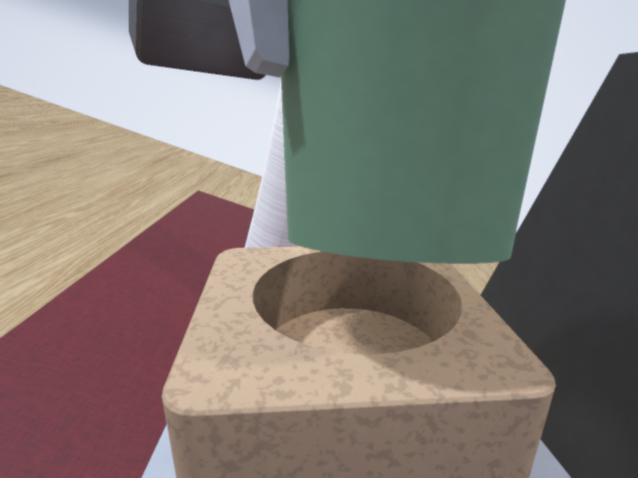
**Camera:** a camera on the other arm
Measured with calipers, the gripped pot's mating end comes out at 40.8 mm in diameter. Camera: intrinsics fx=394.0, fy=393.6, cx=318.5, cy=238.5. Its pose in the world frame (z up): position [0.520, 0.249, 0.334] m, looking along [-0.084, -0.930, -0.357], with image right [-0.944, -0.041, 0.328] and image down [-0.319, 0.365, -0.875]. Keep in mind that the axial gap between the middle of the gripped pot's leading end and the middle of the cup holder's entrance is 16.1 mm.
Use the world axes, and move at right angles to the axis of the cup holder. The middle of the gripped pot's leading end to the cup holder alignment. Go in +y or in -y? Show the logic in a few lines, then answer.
Move right ≈ -7.5 mm, along [-0.94, 0.11, 0.32]
Move away from the camera ≈ 10.5 mm, along [-0.11, -0.99, 0.04]
y: -7.5 × 0.11 + 10.5 × -0.99 = -11.2 mm
So: -y

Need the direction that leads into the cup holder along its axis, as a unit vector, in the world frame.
[-0.32, 0.00, -0.95]

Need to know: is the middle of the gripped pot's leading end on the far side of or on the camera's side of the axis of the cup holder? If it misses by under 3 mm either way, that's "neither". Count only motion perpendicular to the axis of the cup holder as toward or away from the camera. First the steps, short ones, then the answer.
Leading end at (393, 244), cup holder at (355, 289)
Gap along the axis ≈ 16.1 mm
Pushed straight in, it lands at (387, 316)
Its miss has a component of 24.0 px towards the camera
Scale that way ≈ 2.29 px/mm
Offset = 24.0 / 2.29 = 10.5 mm
So: Camera's side

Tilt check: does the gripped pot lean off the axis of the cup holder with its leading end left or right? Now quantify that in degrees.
Left, 1 deg

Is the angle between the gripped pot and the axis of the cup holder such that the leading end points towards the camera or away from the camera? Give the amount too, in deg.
Towards, 15 deg

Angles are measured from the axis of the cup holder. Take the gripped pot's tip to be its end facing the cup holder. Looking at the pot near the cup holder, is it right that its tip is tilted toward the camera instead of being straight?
Yes

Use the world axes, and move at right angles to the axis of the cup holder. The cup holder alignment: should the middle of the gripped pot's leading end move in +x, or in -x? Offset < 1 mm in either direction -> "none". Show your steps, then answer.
Move right ≈ -7.5 mm, along [-0.94, 0.11, 0.32]
Move away from the camera ≈ 10.5 mm, along [-0.11, -0.99, 0.04]
x: -7.5 × -0.94 + 10.5 × -0.11 = 5.9 mm
So: +x

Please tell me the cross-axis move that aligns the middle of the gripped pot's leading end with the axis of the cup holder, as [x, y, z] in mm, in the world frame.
[5.9, -11.2, -2.0]
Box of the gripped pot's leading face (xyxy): [288, 233, 509, 263]
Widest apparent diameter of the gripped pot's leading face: 221 px
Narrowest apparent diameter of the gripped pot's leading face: 25 px
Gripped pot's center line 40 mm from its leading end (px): (410, 27)
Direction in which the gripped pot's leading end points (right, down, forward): [-0.06, 0.99, 0.11]
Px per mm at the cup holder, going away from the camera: 2.1
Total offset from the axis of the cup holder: 12.9 mm
